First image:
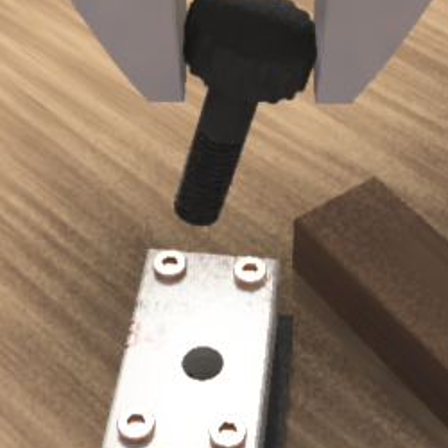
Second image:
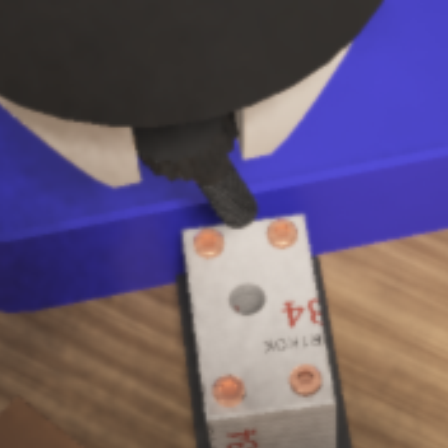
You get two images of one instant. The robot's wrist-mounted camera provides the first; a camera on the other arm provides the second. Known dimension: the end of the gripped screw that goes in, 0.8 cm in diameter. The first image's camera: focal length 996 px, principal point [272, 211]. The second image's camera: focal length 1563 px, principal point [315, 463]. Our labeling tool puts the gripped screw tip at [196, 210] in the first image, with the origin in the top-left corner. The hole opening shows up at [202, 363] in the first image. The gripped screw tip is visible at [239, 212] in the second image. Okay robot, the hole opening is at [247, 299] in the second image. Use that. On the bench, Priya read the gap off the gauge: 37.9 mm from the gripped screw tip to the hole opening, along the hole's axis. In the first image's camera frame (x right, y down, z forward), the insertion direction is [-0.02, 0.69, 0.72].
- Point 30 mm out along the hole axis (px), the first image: [197, 258]
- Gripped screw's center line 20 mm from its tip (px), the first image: [226, 116]
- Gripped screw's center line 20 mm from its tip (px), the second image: [207, 161]
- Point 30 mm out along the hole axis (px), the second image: [237, 220]
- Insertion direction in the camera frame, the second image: [0.02, 0.43, 0.90]
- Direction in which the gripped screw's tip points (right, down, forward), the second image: [0.26, 0.31, 0.91]
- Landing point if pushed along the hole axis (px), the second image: [251, 312]
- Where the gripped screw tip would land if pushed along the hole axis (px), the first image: [202, 347]

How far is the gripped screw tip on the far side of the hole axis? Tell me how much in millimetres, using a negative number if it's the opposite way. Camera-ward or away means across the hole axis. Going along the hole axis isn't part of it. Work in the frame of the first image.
+3.6

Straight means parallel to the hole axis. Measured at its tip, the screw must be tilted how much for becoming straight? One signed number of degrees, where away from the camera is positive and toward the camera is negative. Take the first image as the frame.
+2°

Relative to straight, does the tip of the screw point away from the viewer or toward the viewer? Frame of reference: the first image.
toward

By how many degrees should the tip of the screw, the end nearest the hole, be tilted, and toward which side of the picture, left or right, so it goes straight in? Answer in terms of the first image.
15° to the right

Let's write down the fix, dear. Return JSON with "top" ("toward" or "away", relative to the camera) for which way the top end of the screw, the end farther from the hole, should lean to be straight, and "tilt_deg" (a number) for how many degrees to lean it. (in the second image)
{"top": "away", "tilt_deg": 5}
